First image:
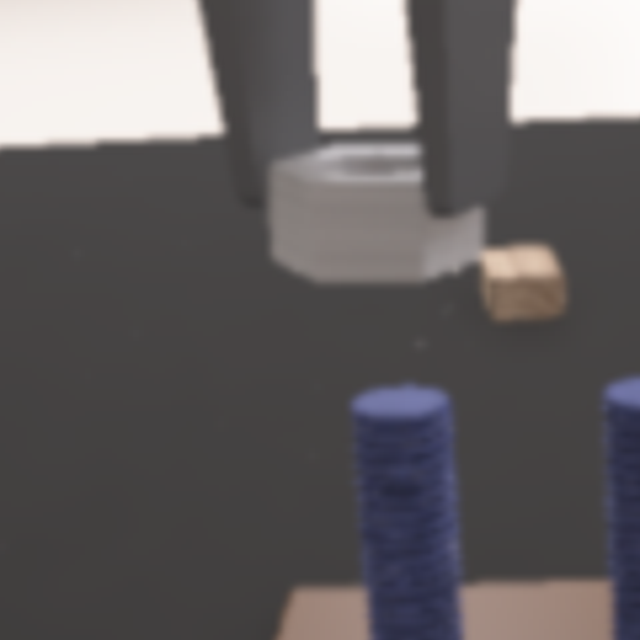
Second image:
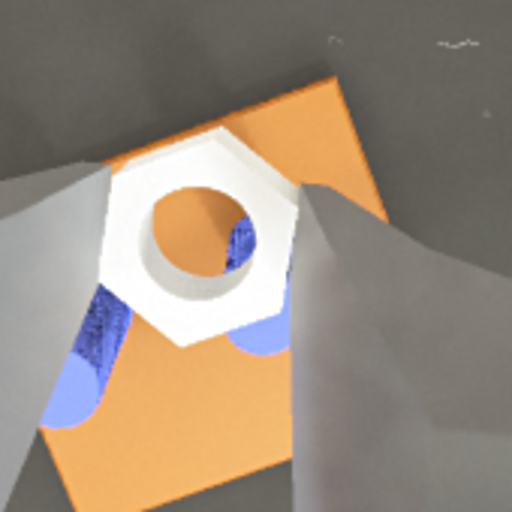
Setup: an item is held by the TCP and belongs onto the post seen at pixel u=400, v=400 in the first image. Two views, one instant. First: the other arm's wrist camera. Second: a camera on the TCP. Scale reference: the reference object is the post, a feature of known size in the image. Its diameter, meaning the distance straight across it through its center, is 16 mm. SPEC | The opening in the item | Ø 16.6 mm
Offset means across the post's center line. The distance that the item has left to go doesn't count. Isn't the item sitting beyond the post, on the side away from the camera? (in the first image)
No
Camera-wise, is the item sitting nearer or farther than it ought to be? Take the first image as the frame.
nearer
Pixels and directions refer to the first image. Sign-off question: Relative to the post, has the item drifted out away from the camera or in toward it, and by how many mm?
In toward the camera, 24.2 mm
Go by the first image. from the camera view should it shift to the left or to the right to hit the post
to the right
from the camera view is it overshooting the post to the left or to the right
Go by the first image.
to the left
